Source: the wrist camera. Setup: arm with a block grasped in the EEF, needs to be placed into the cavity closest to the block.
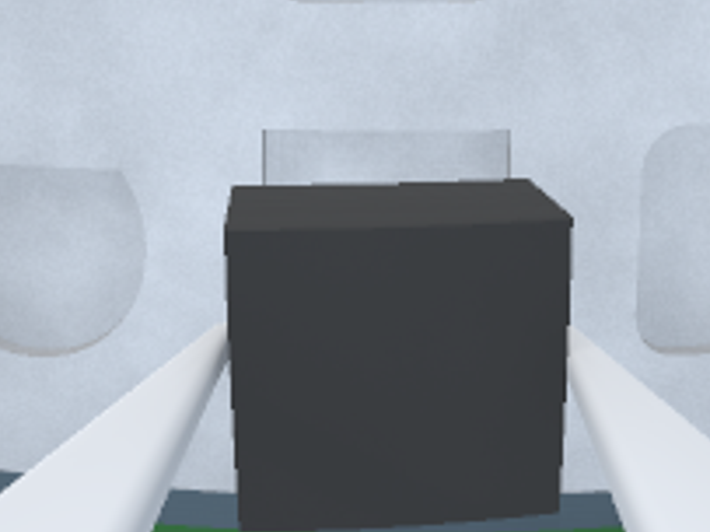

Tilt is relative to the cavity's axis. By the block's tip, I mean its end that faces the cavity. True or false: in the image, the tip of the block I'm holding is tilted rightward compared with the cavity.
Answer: False
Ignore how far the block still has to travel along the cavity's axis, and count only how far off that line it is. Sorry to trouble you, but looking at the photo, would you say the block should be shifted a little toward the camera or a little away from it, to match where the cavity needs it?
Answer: toward
